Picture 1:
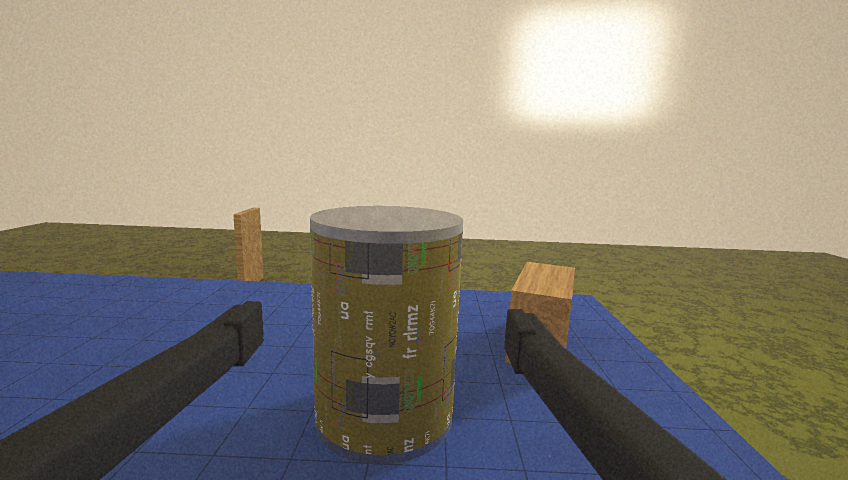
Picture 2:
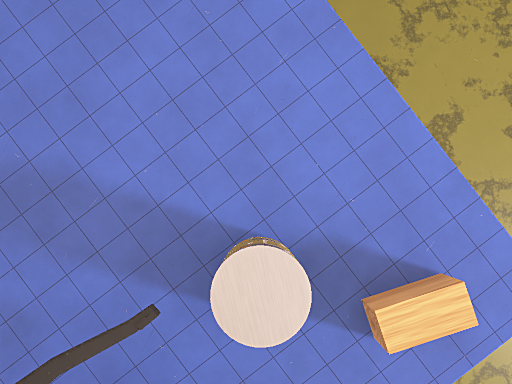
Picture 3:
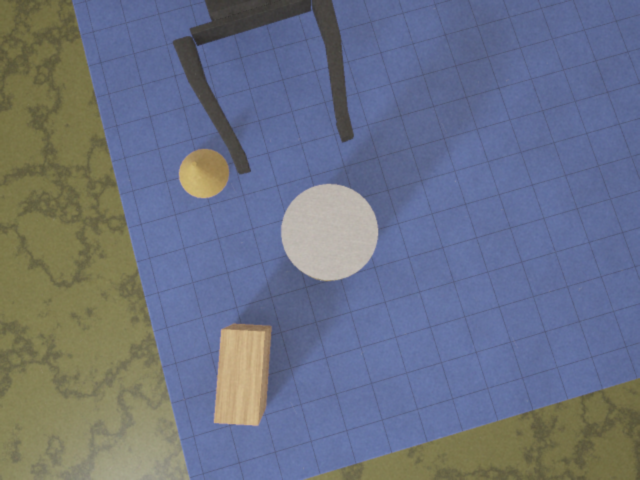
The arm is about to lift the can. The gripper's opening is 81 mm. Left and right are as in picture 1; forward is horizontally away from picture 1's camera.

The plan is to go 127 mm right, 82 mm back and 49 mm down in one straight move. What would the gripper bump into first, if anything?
Nothing
